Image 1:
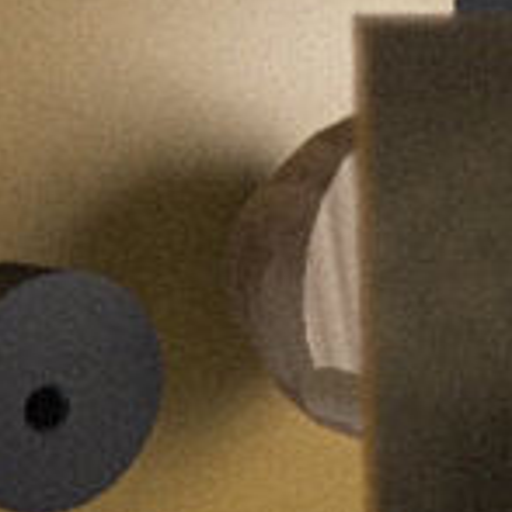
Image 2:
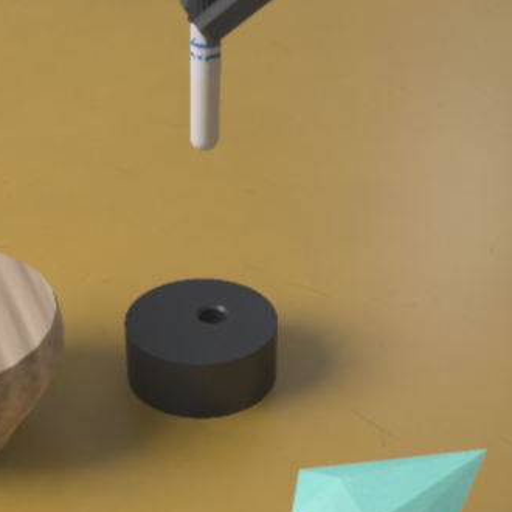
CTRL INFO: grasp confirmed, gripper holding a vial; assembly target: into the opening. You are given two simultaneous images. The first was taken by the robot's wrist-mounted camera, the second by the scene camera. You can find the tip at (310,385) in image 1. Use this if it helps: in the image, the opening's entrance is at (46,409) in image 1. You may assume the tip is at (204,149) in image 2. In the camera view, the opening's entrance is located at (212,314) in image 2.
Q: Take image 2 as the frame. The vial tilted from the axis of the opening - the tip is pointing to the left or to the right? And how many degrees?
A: 1° left
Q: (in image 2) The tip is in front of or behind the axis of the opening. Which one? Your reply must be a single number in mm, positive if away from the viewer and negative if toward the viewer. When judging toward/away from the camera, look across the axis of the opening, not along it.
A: -15.5
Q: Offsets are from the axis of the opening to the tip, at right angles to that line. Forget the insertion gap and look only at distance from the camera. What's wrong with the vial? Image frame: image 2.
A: Too close to the camera.
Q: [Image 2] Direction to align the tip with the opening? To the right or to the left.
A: right
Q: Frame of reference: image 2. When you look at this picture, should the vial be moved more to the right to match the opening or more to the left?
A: right
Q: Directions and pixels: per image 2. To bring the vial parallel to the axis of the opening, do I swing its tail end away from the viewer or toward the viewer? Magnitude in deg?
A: 2° toward
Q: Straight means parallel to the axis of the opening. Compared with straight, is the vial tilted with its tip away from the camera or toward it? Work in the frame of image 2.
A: It's tilted with its tip toward the camera.
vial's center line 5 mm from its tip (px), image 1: (332,392)
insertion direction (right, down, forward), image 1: [-0.82, -0.11, 0.56]
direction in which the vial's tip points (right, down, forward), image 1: [-0.80, -0.15, 0.58]
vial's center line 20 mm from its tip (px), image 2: (205,82)
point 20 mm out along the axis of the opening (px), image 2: (211,261)
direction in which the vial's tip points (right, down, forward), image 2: [0.02, 0.83, 0.56]
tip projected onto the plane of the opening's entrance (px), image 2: (207,341)
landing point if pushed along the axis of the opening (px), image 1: (61,332)
